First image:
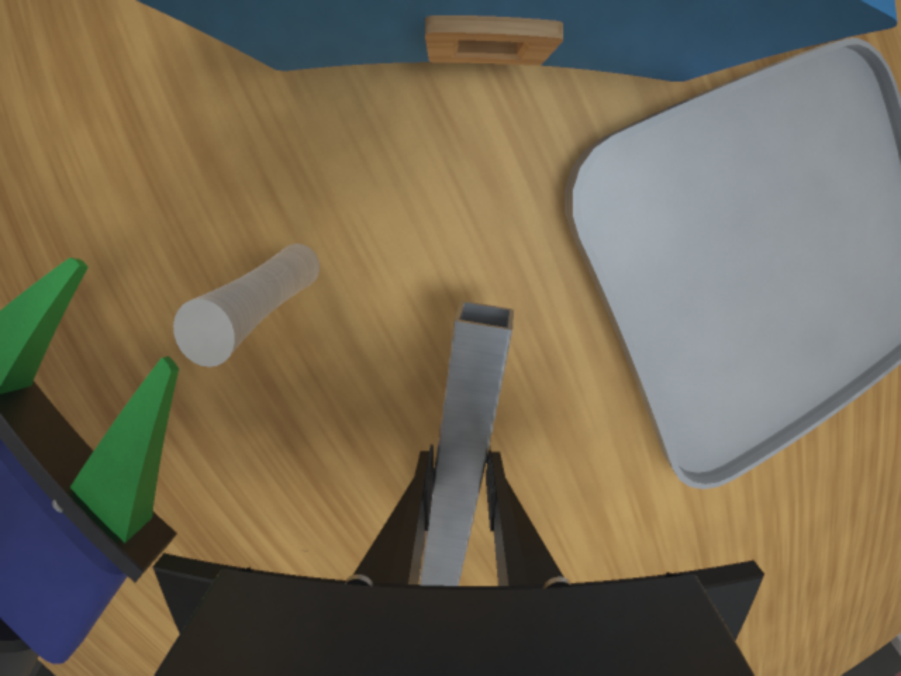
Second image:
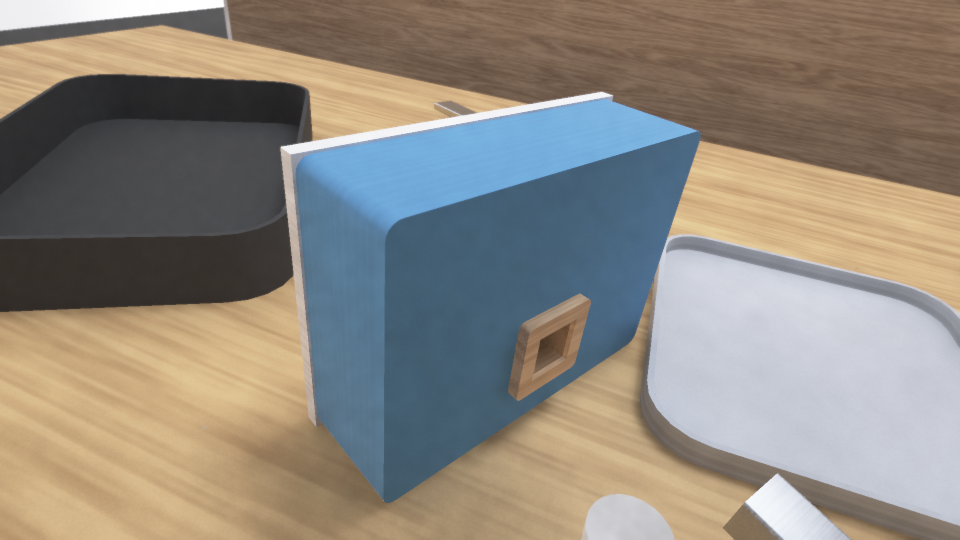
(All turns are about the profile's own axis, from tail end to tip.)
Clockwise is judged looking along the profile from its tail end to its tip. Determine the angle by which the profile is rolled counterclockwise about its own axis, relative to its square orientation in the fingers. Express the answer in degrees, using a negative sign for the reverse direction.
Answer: +7
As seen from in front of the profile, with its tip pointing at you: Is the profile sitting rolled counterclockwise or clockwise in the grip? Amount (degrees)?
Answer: 7° clockwise
